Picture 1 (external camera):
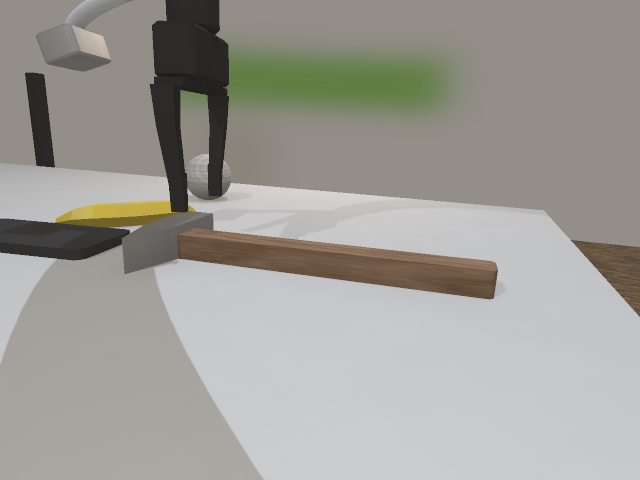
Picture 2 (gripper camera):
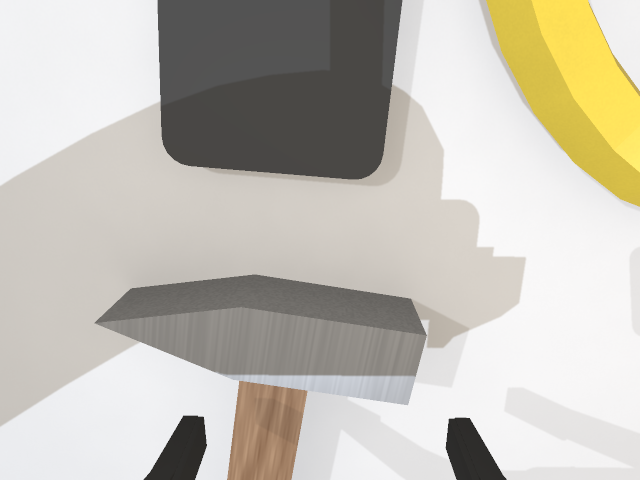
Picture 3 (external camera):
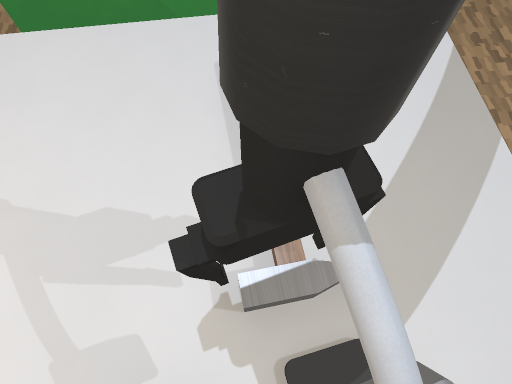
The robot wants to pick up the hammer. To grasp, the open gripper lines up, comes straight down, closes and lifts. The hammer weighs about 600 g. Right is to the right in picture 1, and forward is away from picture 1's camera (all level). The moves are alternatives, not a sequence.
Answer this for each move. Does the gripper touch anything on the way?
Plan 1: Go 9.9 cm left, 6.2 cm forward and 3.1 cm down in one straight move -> Yes.
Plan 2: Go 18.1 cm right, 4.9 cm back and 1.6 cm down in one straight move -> No.
